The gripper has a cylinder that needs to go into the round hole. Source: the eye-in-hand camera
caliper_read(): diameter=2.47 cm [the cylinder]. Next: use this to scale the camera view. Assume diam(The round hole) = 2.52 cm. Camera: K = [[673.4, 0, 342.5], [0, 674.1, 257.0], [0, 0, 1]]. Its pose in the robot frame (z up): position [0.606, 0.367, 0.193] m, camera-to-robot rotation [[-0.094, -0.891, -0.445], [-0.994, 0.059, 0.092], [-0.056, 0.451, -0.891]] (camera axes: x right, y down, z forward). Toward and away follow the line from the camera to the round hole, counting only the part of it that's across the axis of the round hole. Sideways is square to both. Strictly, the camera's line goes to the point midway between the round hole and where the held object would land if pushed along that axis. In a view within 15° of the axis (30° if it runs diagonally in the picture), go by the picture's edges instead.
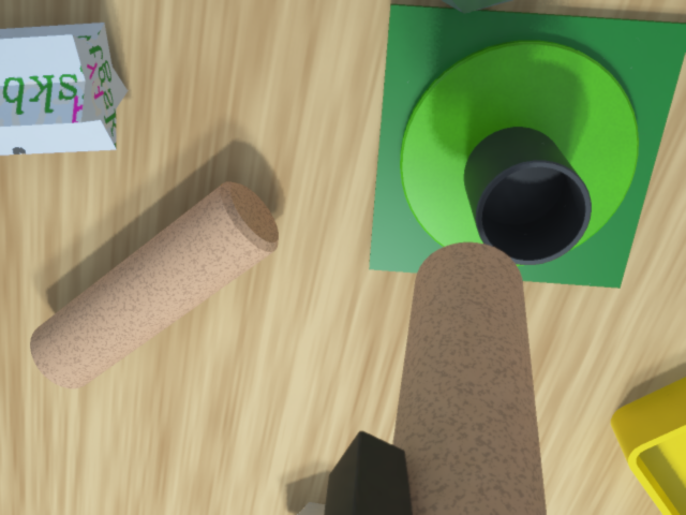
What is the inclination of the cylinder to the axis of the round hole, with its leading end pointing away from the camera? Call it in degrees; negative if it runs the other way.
-2
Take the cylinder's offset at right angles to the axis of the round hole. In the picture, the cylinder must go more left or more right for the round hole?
More right
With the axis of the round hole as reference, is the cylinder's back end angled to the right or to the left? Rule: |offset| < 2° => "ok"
Left
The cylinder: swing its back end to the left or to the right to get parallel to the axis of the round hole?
Right
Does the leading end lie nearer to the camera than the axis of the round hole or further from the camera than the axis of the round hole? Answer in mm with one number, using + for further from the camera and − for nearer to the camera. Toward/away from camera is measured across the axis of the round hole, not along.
3.2
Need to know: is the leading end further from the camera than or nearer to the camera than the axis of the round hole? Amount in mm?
Further, 3.2 mm
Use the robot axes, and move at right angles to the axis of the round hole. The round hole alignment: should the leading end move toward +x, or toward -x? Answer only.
+x
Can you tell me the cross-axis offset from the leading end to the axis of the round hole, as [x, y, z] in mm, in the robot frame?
[8.9, -17.8, 0.0]
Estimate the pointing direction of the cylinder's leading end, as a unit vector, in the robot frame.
[0.08, -0.12, -0.99]
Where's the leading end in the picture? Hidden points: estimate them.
[468, 283]
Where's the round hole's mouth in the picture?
[533, 215]
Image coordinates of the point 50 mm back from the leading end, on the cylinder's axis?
[465, 444]
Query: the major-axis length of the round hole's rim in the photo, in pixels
105 px
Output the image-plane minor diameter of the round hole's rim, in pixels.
91 px
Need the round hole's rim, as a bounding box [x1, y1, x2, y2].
[482, 167, 585, 260]
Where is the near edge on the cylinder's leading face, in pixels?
[454, 247]
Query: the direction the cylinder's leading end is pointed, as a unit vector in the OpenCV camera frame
[0.17, -0.52, 0.83]
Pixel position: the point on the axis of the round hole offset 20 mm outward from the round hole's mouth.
[551, 251]
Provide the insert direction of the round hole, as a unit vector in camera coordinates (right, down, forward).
[0.06, -0.45, 0.89]
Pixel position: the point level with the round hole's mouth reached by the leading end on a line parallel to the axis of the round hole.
[461, 252]
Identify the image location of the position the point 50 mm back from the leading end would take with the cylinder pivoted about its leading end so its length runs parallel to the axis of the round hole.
[501, 427]
